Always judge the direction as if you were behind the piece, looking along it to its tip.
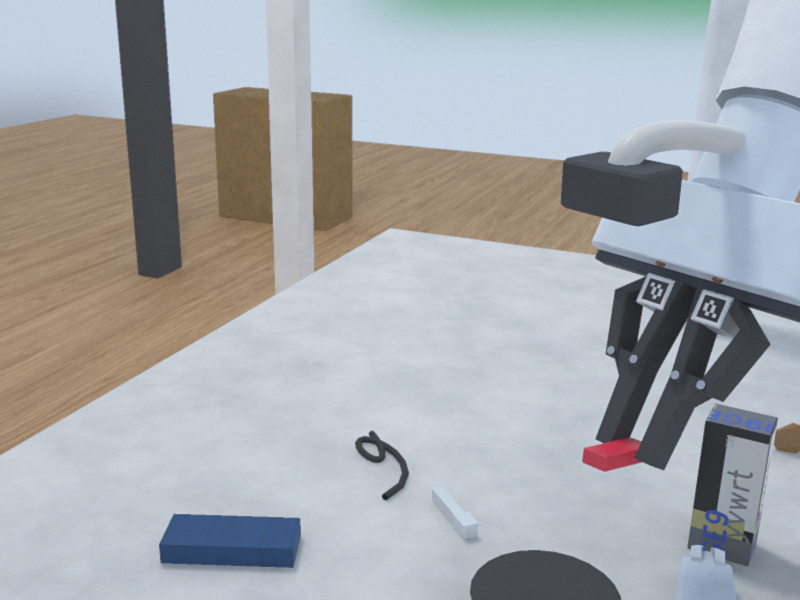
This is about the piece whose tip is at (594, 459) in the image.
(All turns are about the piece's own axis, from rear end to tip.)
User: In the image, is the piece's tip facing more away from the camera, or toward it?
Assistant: Toward
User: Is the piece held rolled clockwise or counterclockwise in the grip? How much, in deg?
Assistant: Clockwise, 4°
